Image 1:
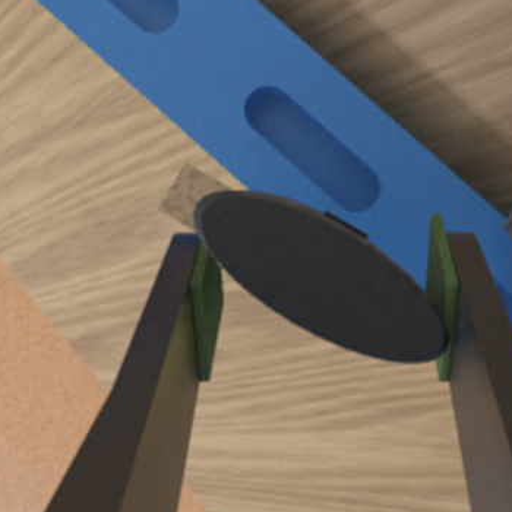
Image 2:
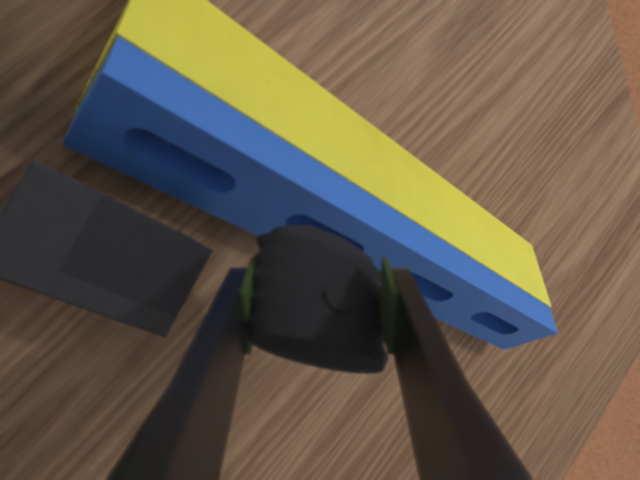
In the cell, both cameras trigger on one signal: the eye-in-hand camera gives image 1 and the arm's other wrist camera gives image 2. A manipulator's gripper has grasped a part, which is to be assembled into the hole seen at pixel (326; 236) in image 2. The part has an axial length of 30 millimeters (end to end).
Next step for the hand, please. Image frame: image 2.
Swing the part's back end 3° away from the camera, pivoting on its leading end. Turn it 11° clockwise, as seen from its back end. Shift the part 0.7 mm right and 16.8 mm away from the camera. Then push it straight in.

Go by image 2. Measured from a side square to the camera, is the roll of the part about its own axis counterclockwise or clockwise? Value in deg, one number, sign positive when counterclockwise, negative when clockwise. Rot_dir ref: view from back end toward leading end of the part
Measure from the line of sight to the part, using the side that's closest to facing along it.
-30

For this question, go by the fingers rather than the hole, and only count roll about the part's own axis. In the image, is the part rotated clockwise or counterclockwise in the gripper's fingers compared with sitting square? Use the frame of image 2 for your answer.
clockwise

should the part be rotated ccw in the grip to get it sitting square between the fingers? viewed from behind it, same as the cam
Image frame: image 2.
yes
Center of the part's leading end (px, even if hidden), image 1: (317, 256)
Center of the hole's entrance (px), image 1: (312, 148)
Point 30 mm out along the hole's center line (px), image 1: (308, 125)
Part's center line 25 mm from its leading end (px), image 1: (321, 275)
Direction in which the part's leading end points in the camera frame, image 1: [-0.03, 0.03, 1.00]
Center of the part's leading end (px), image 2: (323, 235)
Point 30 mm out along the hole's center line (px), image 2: (327, 338)
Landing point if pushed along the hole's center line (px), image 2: (323, 198)
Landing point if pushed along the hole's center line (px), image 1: (318, 253)

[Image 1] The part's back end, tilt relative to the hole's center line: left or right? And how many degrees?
Right, 1°

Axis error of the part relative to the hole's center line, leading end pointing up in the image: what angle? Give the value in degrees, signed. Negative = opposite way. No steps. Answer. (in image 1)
3
